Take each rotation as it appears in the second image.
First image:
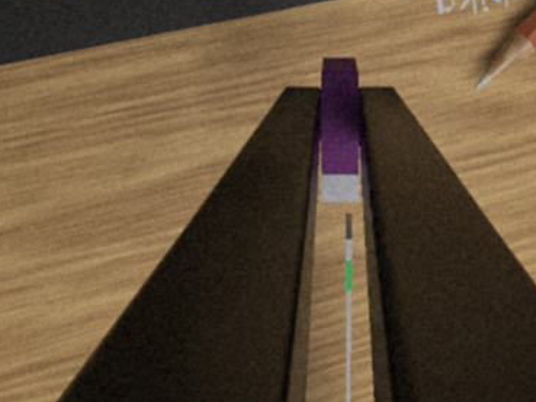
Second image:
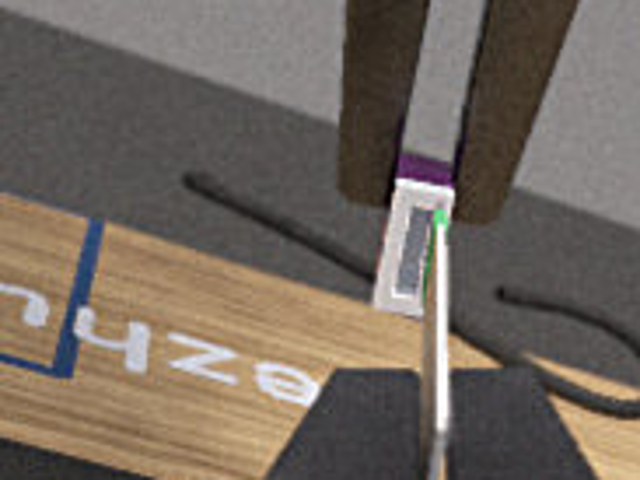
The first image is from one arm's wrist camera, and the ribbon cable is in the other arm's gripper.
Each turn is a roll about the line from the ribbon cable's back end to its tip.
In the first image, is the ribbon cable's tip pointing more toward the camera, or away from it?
Toward
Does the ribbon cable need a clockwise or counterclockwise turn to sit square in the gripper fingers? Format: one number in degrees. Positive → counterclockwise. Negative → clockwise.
9.4
